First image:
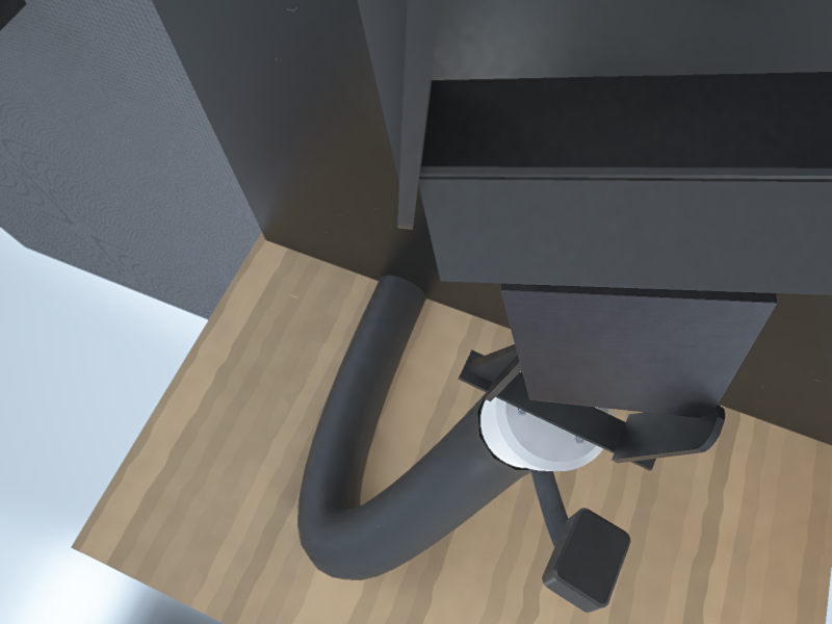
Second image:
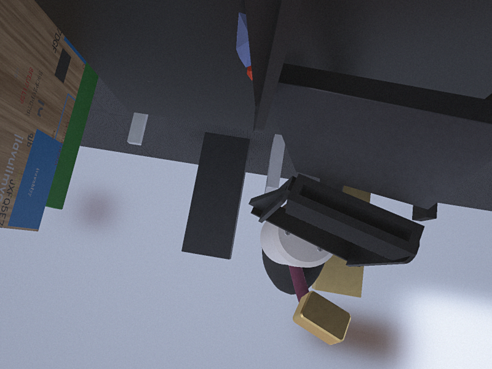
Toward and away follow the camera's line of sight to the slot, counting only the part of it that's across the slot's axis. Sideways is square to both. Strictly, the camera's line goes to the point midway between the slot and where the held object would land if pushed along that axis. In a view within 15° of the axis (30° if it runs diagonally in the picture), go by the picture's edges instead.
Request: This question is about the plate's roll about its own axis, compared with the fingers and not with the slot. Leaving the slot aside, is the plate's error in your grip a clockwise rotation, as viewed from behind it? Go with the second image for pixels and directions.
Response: Yes

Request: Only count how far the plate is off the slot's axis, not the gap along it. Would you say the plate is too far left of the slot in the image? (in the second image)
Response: Yes

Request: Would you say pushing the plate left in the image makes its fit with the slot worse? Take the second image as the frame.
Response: Yes

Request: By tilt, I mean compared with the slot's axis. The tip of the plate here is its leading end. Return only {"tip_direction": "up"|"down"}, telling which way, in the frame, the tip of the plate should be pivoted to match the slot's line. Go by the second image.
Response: {"tip_direction": "down"}

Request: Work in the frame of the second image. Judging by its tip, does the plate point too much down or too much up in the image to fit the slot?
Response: up

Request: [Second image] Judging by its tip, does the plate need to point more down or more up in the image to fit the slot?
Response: down

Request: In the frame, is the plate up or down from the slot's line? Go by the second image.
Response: It's up from the line in the frame.

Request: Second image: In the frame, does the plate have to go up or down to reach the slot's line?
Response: It has to go down in the frame.

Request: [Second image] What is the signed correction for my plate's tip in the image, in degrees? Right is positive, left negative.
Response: -10°

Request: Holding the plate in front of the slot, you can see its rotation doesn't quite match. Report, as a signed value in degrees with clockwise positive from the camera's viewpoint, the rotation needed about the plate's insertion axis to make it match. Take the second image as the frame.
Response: +5 degrees
